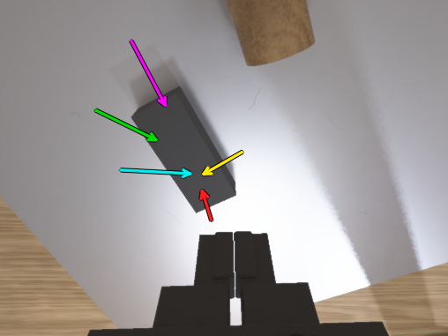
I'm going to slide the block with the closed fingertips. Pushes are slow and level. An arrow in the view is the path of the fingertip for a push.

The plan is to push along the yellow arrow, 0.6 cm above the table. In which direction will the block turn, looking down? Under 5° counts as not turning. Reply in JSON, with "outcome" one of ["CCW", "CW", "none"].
{"outcome": "CW"}
